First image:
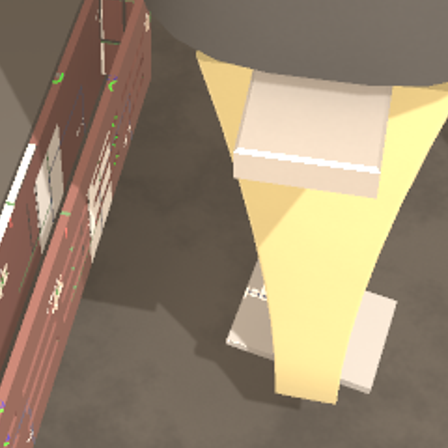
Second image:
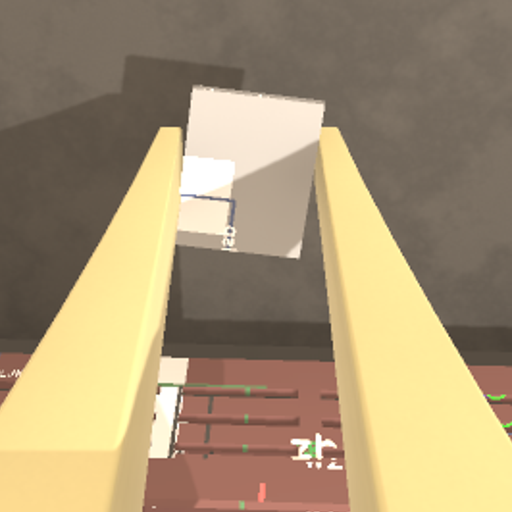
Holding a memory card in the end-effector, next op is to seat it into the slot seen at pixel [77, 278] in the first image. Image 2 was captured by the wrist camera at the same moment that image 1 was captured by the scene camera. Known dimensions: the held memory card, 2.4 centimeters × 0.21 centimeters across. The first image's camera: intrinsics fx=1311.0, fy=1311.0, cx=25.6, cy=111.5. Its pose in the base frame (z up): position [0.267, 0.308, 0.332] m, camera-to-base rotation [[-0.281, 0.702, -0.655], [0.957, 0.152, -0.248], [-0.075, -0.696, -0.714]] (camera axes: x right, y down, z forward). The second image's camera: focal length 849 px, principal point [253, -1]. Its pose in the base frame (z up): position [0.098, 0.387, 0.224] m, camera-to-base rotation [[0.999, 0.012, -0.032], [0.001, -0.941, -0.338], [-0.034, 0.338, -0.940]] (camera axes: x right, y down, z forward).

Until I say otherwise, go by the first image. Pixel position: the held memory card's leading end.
[242, 298]

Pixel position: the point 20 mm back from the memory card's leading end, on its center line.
[329, 328]

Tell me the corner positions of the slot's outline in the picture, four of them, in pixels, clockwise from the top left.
[90, 235], [90, 242], [64, 324], [63, 317]

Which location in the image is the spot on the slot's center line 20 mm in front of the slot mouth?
[161, 294]

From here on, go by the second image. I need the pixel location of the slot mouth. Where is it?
[240, 392]

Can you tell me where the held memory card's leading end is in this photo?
[236, 249]

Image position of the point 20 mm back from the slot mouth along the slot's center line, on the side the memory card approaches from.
[239, 315]

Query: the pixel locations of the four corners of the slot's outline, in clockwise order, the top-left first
[183, 386], [298, 389], [298, 398], [181, 395]

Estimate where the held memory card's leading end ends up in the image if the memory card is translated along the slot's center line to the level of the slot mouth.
[237, 406]

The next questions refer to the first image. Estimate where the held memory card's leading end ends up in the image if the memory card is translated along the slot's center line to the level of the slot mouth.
[77, 267]

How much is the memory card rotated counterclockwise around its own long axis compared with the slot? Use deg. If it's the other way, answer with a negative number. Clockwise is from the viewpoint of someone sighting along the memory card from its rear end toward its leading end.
2

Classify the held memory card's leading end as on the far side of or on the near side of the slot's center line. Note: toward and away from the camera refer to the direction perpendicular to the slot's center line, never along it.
Near side

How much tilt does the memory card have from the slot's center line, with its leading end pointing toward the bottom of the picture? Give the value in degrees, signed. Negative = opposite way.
-8

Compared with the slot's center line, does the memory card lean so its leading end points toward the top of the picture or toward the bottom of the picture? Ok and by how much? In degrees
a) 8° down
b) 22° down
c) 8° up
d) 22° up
c

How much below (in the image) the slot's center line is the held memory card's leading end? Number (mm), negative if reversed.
-3

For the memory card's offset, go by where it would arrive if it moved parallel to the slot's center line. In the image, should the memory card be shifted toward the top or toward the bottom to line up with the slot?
Toward the bottom

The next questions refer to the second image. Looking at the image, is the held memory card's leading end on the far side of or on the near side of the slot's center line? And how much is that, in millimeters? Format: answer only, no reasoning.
Near side, 4 mm

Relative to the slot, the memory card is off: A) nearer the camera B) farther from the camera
A

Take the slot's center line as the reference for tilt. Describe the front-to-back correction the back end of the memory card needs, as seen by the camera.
Leaning toward the camera

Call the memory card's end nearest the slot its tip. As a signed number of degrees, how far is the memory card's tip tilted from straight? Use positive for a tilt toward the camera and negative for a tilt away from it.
+3°
